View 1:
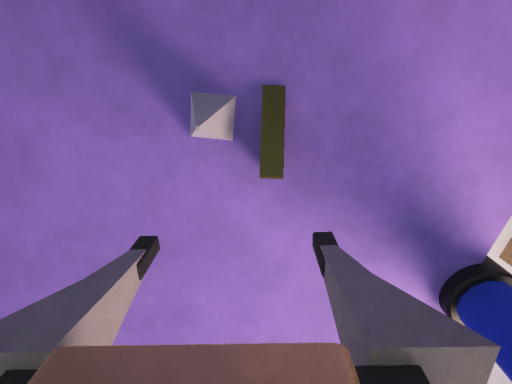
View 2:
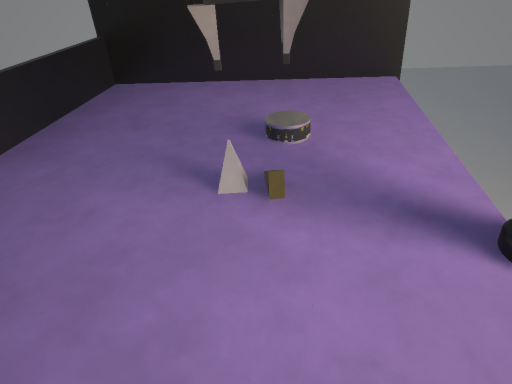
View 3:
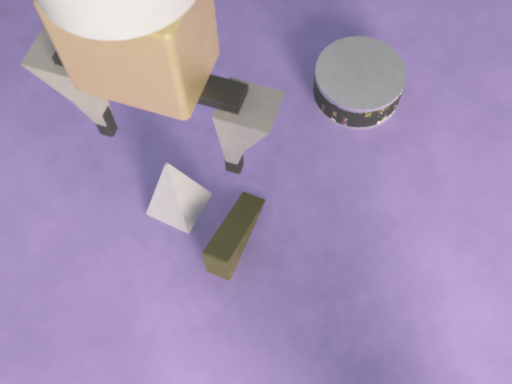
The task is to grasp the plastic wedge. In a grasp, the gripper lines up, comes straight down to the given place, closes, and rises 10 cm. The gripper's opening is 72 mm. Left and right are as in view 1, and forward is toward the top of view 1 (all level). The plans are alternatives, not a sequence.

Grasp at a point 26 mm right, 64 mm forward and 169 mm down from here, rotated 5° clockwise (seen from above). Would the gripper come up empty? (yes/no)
yes

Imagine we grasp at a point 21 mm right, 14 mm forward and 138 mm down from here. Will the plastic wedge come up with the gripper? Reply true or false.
false

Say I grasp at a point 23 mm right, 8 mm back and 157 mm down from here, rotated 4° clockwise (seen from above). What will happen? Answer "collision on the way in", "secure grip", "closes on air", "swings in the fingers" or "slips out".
secure grip
